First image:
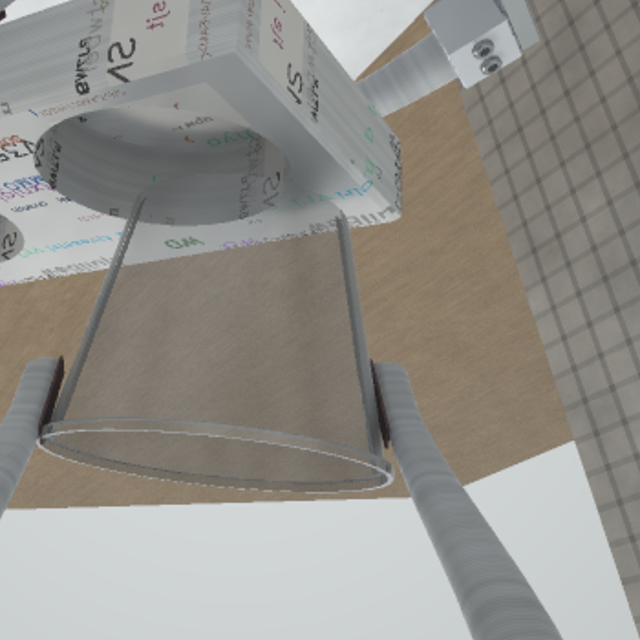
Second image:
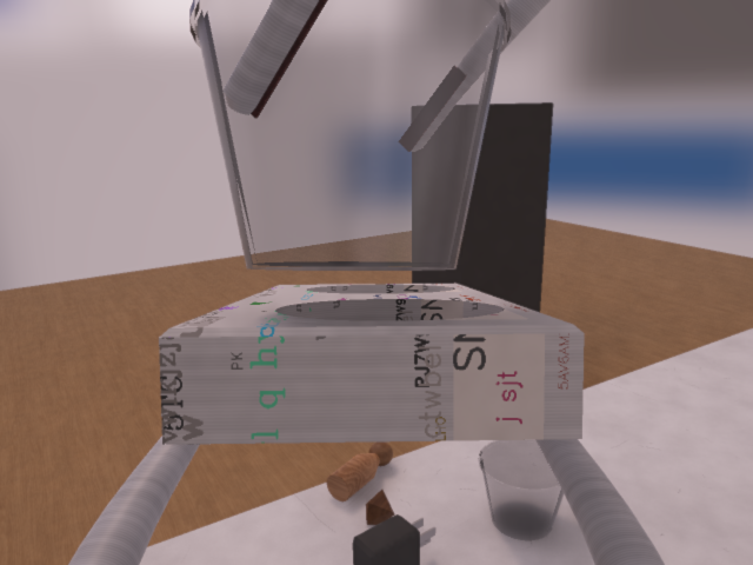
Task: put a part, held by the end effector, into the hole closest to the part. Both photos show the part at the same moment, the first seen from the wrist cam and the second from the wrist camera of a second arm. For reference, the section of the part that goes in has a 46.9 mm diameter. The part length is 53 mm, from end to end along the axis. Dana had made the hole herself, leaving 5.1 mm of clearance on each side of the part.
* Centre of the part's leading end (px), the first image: (240, 221)
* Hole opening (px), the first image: (163, 173)
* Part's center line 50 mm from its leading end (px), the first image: (215, 451)
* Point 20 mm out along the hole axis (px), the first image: (156, 257)
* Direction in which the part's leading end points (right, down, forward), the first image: [0.10, -0.94, 0.34]
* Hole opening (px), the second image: (389, 307)
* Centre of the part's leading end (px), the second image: (352, 269)
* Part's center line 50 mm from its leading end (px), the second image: (352, 47)
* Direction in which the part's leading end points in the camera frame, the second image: [0.00, 1.00, 0.02]
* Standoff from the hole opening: 1.04 cm
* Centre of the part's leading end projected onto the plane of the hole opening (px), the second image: (352, 314)
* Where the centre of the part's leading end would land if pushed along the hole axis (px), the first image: (242, 178)
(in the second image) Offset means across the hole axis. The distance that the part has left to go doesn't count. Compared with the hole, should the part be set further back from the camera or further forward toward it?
Further back
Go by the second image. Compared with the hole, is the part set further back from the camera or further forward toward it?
Further forward
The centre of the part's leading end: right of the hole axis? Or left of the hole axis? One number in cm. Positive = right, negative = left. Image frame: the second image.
-0.89
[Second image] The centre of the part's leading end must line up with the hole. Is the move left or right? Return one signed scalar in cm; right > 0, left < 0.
0.89
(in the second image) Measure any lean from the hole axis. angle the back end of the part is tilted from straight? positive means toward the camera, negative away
-2.8°
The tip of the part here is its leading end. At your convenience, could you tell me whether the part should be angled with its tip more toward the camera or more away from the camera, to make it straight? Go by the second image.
Away
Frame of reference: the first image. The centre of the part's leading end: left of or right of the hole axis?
Right
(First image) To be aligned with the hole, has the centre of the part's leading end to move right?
No
